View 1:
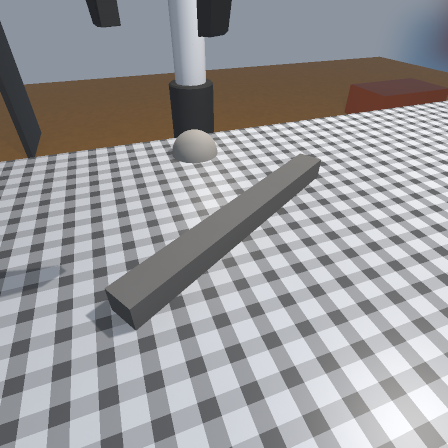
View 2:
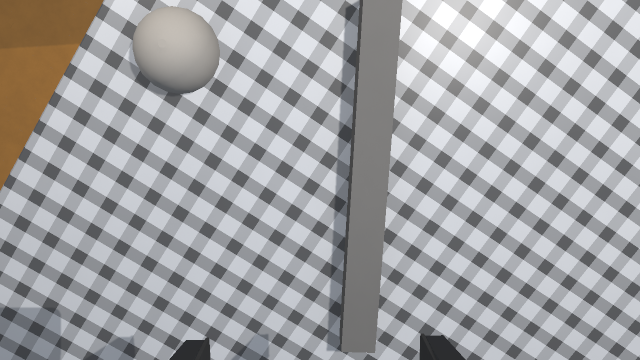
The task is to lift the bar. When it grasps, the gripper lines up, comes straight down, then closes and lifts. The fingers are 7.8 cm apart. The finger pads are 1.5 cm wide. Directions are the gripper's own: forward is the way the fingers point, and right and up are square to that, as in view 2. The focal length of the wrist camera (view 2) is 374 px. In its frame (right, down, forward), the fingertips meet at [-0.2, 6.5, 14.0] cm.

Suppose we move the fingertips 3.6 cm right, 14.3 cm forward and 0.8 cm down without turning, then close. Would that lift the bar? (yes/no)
yes
